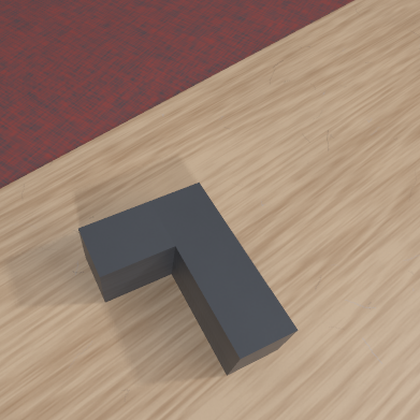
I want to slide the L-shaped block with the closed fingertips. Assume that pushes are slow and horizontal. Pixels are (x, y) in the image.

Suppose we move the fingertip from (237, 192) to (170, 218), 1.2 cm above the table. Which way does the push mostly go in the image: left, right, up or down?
left

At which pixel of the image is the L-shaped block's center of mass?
(185, 267)

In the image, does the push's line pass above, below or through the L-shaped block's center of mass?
Above it

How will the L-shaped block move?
It slides, and turns counterclockwise by about 35° (seen from above).
